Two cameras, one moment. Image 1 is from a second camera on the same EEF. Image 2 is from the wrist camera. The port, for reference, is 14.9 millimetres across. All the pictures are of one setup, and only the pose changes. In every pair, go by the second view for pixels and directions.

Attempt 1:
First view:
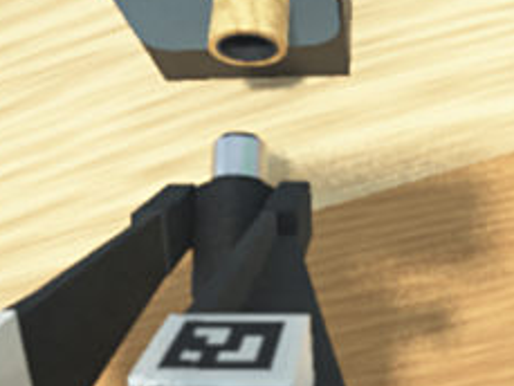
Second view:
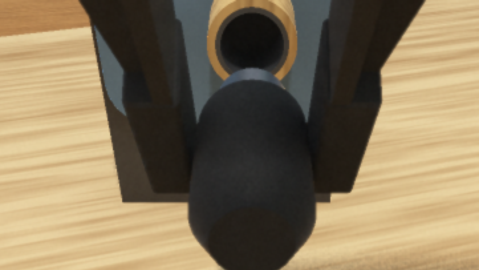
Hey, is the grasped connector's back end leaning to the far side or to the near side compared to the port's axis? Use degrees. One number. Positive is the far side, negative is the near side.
0
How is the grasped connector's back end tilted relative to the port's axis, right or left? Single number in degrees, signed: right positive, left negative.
0
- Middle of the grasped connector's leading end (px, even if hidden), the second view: (252, 98)
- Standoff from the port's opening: 25.7 mm

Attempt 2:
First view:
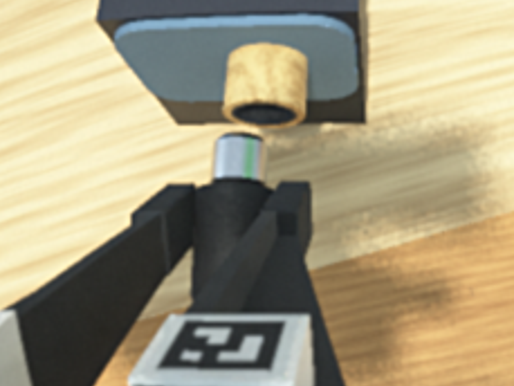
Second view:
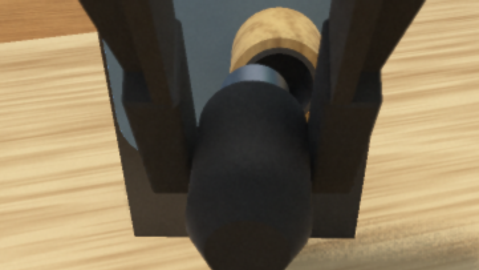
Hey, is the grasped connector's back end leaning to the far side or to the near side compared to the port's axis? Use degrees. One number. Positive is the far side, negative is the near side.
+2
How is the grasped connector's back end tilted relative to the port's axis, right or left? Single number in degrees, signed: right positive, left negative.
-1
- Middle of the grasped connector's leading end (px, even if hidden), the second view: (255, 93)
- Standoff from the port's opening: 7.0 mm
